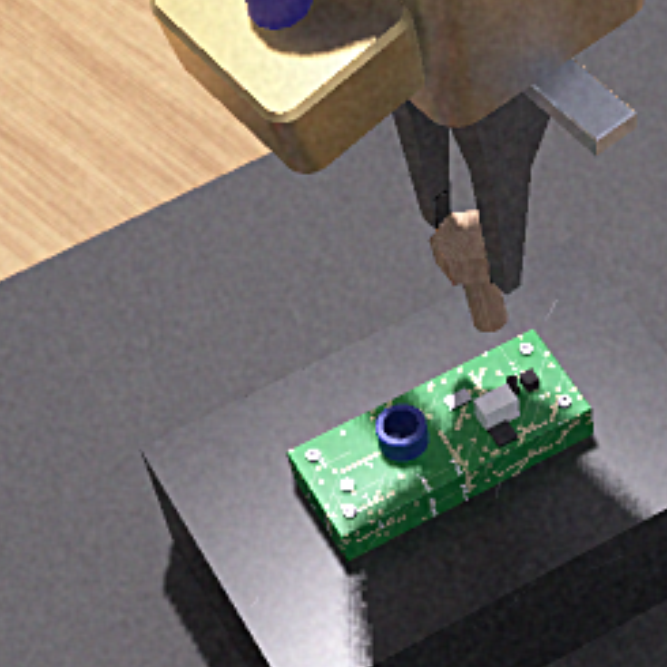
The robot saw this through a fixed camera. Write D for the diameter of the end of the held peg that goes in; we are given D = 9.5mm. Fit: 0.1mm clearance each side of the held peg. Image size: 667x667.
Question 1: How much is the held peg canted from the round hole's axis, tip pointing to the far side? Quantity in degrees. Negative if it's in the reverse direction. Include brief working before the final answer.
Tip at [490, 319]
30 mm back along its center line: [469, 242]
If it were straight, that would be at [481, 251]
The difference has a component of 11.6 px to the far side
At about 3.03 px/mm, that's 11.6 / 3.03 = 3.8 mm
Its back end leans asin(3.8 / 30) = 7° that way, so its tip points to the near side
Final answer: -7
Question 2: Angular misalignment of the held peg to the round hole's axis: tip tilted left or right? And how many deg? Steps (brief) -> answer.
Tip at [490, 319]
30 mm back along its center line: [469, 242]
If it were straight, that would be at [481, 251]
The difference has a component of 10.2 px left
At about 3.87 px/mm, that's 10.2 / 3.87 = 2.6 mm
Its back end leans asin(2.6 / 30) = 5° that way, so its tip points right
Final answer: 5° right
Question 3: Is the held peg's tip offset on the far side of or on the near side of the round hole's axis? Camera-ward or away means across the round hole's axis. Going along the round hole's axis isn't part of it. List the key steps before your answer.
Tip at [490, 319], round hole at [400, 424]
Gap along the axis ≈ 18.3 mm
Pushed straight in, it lands at [495, 358]
Its miss has a component of 49.9 px to the far side
Scale that way ≈ 3.0 px/mm
Offset = 49.9 / 3.0 = 16.6 mm
Final answer: far side
